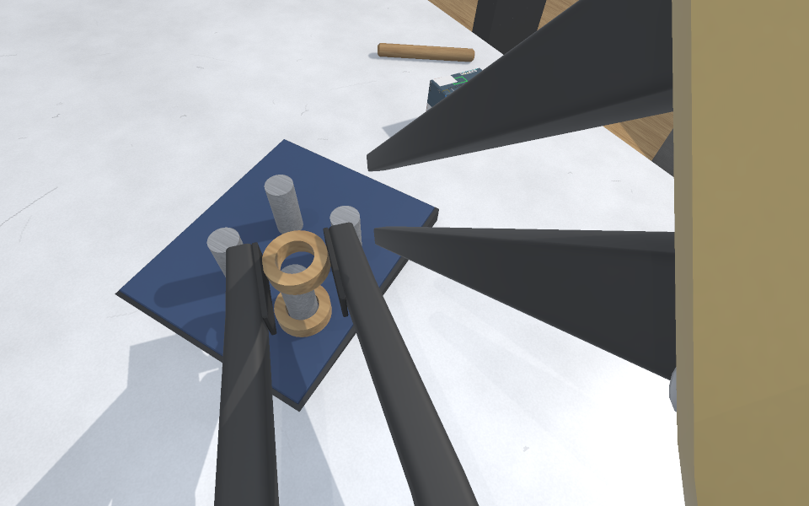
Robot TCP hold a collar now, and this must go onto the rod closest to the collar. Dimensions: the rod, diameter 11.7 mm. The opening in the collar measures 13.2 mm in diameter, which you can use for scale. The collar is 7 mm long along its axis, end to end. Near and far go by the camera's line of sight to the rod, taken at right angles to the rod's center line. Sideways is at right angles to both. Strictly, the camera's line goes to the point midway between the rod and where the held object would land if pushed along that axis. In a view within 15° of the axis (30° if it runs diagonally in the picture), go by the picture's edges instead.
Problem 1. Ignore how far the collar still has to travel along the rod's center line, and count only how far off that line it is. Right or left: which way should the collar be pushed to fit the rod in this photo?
It should be pushed to the left.
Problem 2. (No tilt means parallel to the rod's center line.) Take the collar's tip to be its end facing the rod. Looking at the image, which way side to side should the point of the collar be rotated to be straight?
Left
